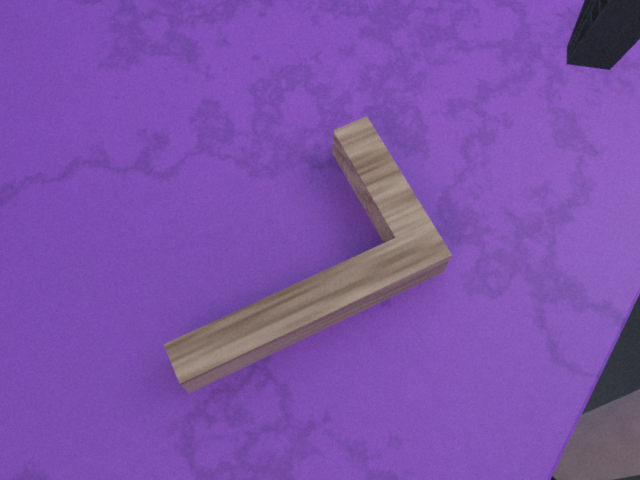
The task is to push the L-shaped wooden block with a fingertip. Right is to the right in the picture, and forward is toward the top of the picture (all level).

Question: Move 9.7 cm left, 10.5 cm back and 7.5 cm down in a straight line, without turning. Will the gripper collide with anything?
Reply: No.
